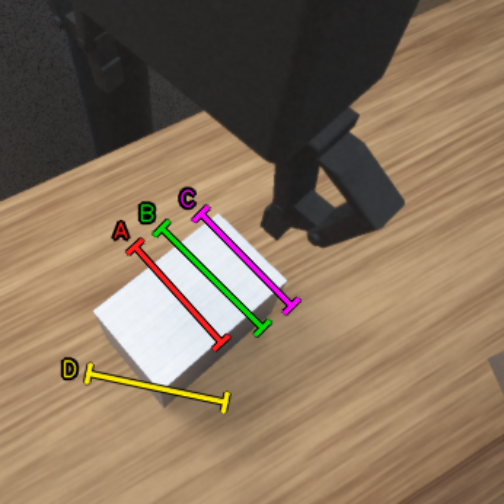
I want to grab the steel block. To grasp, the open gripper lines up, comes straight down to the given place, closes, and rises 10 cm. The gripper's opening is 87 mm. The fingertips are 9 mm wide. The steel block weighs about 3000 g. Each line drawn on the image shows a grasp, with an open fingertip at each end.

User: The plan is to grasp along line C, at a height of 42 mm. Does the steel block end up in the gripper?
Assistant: No
